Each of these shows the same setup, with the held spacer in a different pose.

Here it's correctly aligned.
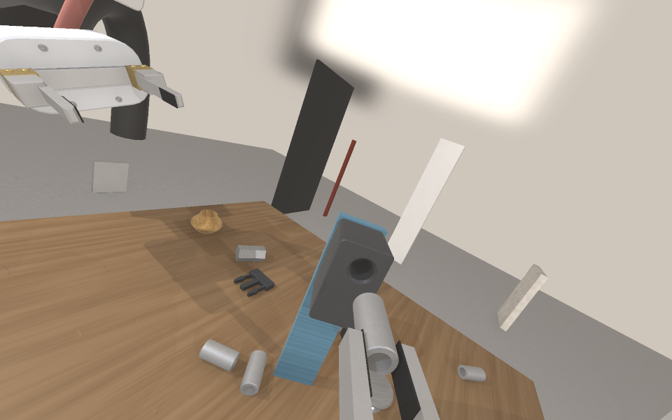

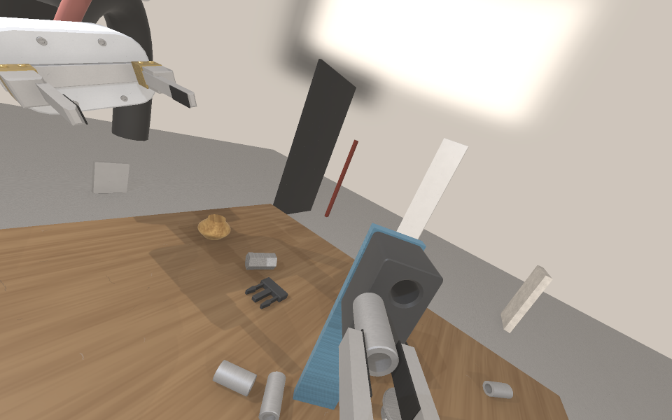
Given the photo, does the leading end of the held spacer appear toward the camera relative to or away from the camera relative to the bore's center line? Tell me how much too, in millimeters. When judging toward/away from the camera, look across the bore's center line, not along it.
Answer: Toward, 7.7 mm
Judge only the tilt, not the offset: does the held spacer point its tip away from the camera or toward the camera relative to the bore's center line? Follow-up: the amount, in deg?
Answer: 0°
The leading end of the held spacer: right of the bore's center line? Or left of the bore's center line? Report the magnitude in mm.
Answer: Left, 19.9 mm
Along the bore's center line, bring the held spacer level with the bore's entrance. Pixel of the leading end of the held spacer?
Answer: (365, 292)
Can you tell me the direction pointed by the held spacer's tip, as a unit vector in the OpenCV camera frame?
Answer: [0.00, -0.32, 0.95]
